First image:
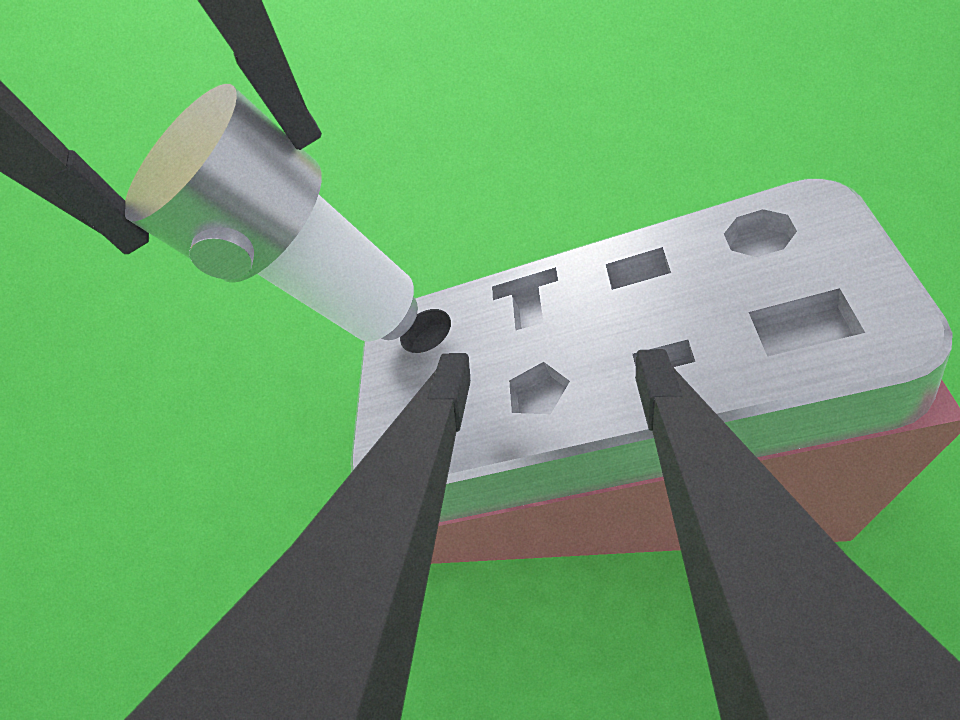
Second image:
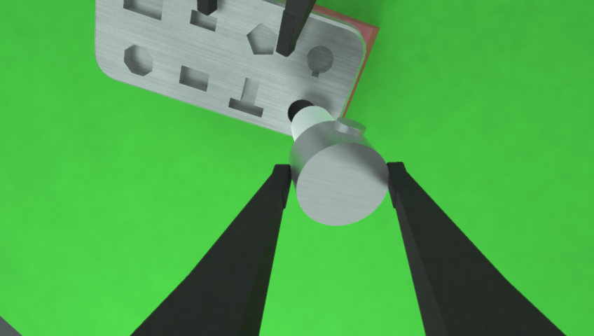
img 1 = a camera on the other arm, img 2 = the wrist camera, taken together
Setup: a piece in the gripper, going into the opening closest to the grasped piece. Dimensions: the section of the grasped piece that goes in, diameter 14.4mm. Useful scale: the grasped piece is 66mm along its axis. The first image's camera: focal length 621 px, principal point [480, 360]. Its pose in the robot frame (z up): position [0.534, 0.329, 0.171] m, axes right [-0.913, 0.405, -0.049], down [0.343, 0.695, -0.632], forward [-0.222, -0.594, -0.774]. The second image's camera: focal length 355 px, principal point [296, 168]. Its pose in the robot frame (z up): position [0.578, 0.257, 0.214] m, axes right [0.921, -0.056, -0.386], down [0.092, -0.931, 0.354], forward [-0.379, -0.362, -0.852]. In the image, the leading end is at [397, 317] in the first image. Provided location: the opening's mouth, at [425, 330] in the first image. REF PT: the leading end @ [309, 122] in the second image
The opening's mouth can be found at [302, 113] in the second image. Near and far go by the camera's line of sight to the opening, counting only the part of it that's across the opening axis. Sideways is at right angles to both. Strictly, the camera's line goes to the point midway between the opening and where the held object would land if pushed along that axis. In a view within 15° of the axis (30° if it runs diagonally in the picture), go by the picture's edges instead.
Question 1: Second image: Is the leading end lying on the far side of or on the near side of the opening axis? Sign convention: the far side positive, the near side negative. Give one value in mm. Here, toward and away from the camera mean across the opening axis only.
1.0
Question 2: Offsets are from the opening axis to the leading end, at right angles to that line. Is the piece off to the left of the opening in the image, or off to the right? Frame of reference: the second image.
It's off to the right.
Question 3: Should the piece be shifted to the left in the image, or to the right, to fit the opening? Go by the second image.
It should be shifted to the left.
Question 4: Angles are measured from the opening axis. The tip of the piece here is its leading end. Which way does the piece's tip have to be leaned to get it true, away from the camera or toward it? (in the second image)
Toward
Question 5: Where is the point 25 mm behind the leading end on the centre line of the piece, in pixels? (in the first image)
[331, 267]
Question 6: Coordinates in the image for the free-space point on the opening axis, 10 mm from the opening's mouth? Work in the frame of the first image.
[409, 307]
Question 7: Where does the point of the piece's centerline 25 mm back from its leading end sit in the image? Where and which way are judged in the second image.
[319, 140]
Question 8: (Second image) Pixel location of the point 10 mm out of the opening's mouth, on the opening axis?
[300, 120]
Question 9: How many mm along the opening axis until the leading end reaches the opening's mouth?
7.1 mm
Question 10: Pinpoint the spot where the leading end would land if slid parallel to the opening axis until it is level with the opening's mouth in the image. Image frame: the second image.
[310, 117]
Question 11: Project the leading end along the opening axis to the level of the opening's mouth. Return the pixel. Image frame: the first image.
[409, 333]
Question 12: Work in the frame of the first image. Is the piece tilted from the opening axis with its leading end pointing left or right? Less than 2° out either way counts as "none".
Right
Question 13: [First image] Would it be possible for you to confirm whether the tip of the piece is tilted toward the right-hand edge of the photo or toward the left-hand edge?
It is tilted toward the right-hand edge.
